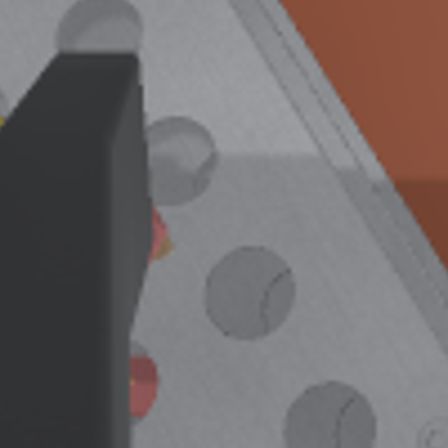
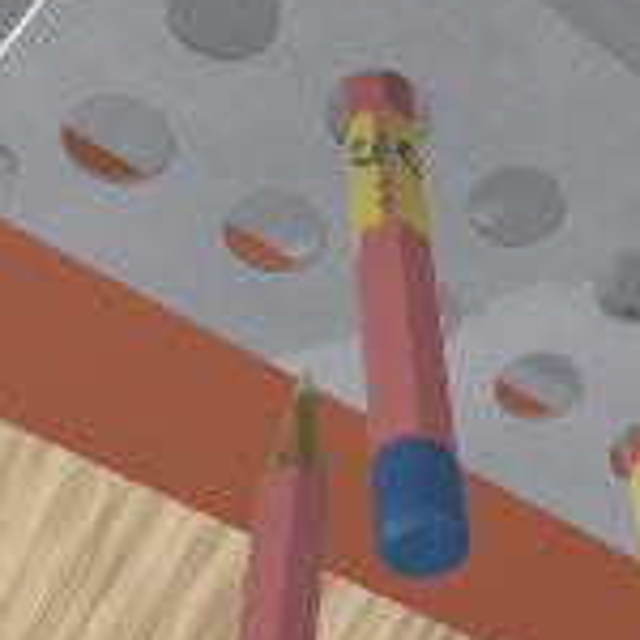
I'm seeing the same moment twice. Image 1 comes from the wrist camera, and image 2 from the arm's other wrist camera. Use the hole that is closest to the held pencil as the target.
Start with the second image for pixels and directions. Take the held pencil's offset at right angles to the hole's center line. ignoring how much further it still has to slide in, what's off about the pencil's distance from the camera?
it's too far
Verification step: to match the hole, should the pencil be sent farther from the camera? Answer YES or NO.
NO
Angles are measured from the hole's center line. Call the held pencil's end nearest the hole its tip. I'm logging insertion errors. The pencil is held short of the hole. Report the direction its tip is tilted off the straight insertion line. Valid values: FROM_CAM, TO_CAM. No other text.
TO_CAM
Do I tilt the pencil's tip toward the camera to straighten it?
No.
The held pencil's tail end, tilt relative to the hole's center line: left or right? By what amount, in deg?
Left, 5°
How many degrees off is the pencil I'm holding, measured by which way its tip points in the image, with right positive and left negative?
5°
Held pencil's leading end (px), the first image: [170, 251]
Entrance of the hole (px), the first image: [249, 292]
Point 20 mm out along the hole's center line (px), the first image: [195, 278]
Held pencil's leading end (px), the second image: [307, 373]
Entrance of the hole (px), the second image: [275, 232]
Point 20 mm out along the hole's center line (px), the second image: [278, 343]
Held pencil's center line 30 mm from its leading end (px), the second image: [283, 587]
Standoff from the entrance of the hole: 22.7 mm
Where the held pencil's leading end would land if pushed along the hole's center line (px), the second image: [301, 245]
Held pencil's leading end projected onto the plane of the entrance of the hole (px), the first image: [234, 271]
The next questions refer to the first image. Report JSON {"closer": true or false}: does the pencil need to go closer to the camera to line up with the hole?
{"closer": true}
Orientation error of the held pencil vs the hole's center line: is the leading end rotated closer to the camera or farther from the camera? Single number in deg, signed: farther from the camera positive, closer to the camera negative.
6
